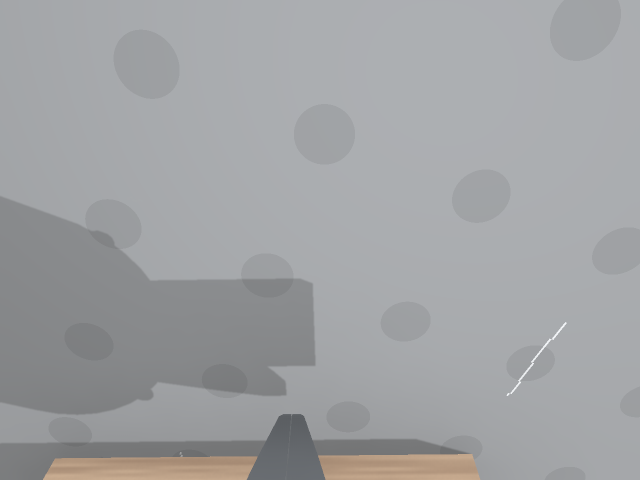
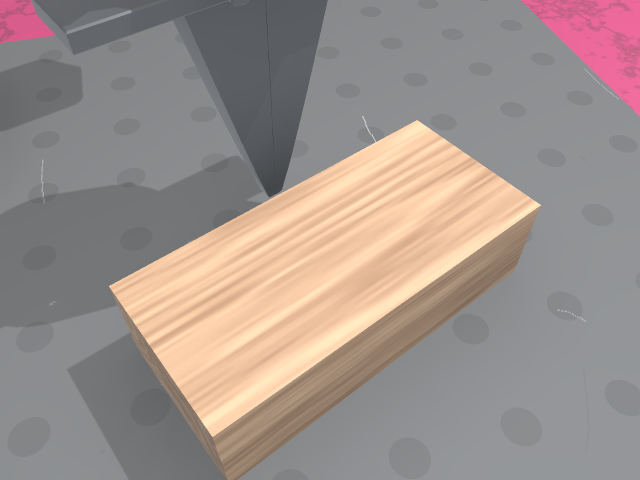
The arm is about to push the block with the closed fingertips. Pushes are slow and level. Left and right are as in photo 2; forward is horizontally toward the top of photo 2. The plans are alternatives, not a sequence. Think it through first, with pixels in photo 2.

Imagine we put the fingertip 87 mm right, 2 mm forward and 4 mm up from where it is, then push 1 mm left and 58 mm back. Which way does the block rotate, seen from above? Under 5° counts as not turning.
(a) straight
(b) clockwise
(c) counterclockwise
Center of mass: (336, 277)
Path: (494, 180) to (525, 302)
Looking along the push, its line passes 62 mm left of the center of mass.
Pushing on the left turns it clockwise.
Answer: b

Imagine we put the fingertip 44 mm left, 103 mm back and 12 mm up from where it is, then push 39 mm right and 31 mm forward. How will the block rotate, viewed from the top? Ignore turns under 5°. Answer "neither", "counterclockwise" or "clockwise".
Center of mass: (336, 277)
Path: (82, 433) to (239, 333)
The line of the push goes through the center of mass.
That leaves almost no lever to turn it.
Answer: neither

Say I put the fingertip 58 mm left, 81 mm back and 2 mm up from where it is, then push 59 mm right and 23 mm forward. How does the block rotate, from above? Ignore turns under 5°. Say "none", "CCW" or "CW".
Center of mass: (336, 277)
Path: (64, 375) to (264, 311)
The line of the push goes through the center of mass.
That leaves almost no lever to turn it.
Answer: none
